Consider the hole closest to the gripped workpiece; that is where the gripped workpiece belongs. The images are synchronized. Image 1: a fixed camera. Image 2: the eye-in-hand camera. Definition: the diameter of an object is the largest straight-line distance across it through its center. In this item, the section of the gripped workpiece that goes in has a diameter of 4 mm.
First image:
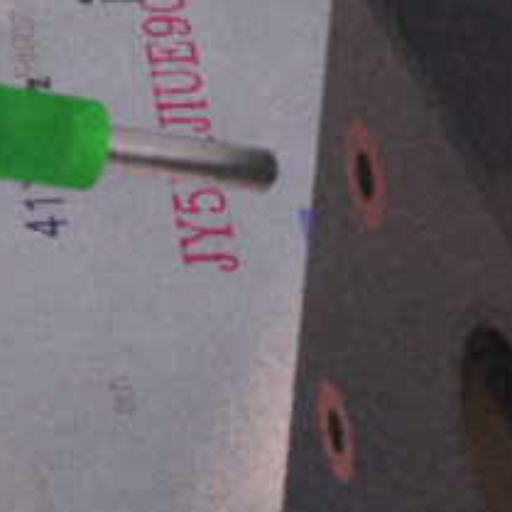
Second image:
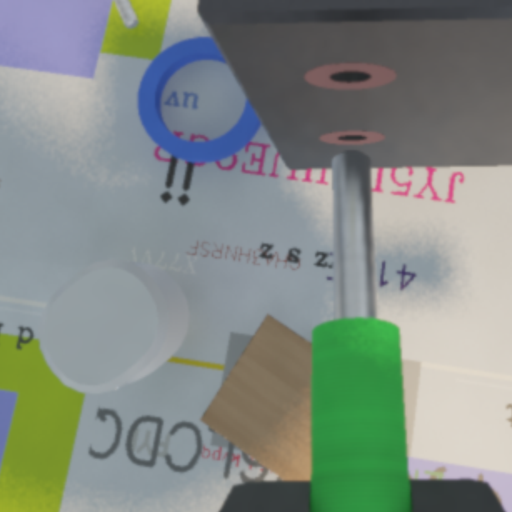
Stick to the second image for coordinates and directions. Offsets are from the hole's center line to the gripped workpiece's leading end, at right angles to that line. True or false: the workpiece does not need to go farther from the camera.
False

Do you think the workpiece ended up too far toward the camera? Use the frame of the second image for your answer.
Yes

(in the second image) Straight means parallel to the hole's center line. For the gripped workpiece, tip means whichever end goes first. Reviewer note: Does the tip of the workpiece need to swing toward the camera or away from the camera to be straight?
The tip needs to swing 21° toward the camera.

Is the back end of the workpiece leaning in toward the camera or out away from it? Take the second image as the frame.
toward
